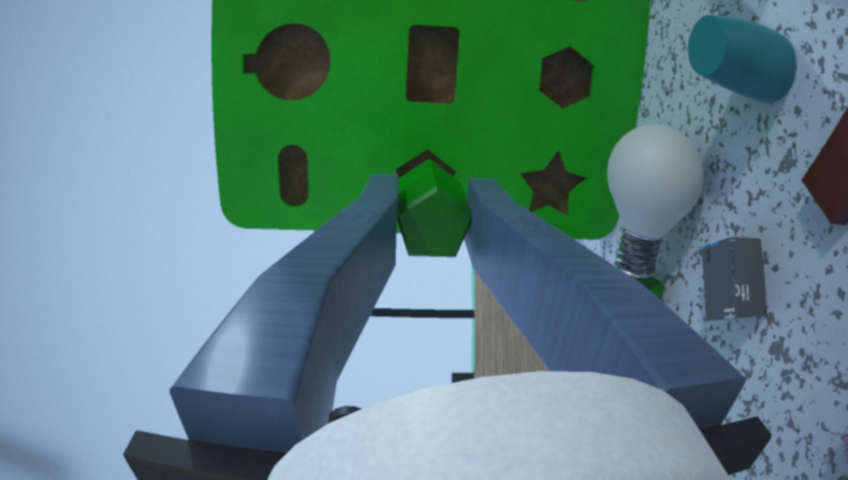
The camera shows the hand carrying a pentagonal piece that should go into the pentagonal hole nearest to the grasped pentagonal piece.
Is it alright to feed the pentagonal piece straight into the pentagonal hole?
Yes. It's lined up and straight, so guide it straight in.
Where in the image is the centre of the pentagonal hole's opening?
(425, 180)
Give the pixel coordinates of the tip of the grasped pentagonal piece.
(427, 190)
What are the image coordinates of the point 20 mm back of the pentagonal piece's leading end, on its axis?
(430, 206)
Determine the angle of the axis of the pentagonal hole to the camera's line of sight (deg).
16.4
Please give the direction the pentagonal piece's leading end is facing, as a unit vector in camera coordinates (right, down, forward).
[-0.05, -0.40, 0.91]
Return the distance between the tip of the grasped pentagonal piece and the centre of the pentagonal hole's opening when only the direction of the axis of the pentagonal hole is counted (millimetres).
15
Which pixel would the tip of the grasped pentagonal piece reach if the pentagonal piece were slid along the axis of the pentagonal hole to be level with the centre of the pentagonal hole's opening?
(425, 180)
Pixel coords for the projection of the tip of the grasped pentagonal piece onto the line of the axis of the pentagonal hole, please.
(427, 190)
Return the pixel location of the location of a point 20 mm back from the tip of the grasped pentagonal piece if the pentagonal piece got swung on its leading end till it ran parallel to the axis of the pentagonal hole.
(430, 206)
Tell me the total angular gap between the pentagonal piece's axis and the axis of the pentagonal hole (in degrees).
0.2
